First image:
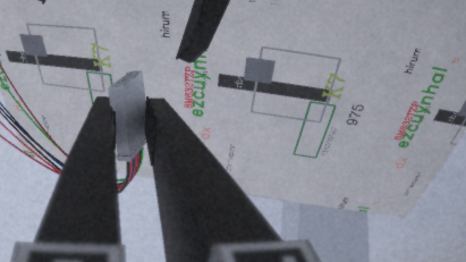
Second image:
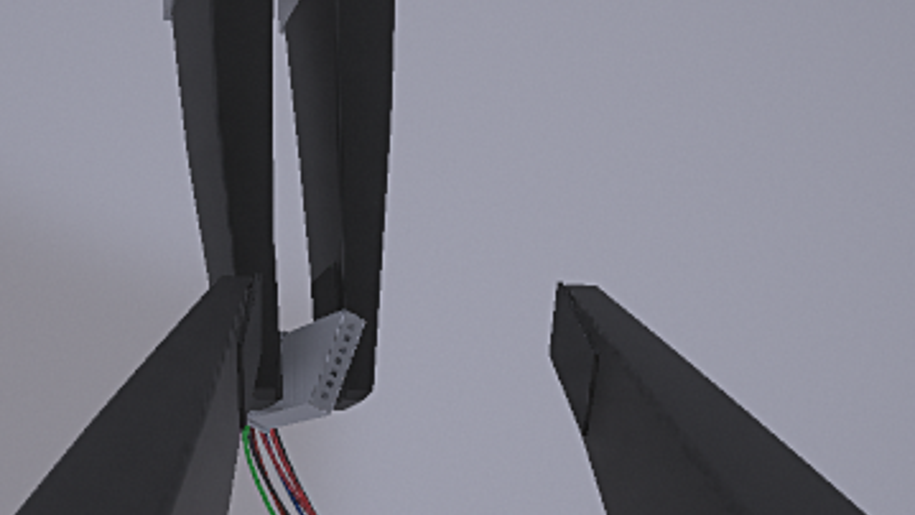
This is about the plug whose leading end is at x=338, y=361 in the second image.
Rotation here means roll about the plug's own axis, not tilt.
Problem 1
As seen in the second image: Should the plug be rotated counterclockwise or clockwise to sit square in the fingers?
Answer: counterclockwise
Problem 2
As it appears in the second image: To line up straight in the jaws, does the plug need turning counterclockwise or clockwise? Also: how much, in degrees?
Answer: 25.5° counterclockwise
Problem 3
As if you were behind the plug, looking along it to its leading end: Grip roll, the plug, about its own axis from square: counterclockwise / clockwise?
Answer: counterclockwise
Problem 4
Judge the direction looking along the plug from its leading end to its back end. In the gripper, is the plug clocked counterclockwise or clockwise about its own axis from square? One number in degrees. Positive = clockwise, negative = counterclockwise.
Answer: 25.5
